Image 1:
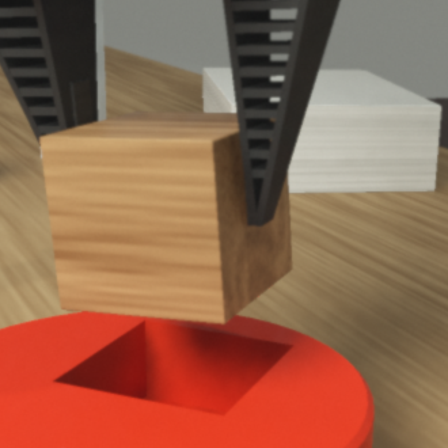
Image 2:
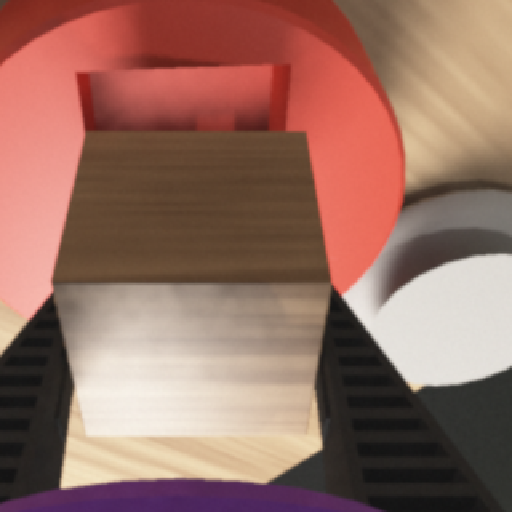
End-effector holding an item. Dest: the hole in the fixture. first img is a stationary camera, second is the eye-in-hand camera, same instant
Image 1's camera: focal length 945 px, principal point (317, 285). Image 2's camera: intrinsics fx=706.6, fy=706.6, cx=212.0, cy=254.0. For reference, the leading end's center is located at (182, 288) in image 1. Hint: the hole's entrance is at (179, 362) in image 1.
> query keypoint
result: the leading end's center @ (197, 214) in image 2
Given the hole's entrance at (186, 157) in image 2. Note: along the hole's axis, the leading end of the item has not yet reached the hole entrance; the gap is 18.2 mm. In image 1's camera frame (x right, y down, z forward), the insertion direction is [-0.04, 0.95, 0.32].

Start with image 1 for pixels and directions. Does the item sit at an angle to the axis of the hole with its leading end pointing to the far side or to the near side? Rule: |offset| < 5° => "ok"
ok
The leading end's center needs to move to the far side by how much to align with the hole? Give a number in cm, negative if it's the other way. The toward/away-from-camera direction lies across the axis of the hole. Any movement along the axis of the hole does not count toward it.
0.1
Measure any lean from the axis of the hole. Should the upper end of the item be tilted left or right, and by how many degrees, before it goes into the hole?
Right, 4 degrees
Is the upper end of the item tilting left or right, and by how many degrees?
Left, 4 degrees
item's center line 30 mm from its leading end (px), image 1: (171, 155)
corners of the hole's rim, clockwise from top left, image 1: (51, 381), (145, 319), (294, 345), (223, 416)
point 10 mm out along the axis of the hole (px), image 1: (179, 321)
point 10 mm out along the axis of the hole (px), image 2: (189, 186)
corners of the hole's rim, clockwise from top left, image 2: (75, 72), (291, 64), (277, 226), (99, 235)
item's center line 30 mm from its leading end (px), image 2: (194, 336)
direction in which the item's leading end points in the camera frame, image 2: [0.00, -0.69, 0.72]
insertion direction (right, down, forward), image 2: [-0.07, -0.68, 0.73]
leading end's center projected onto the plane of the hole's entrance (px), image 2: (192, 158)
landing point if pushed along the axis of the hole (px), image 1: (183, 364)
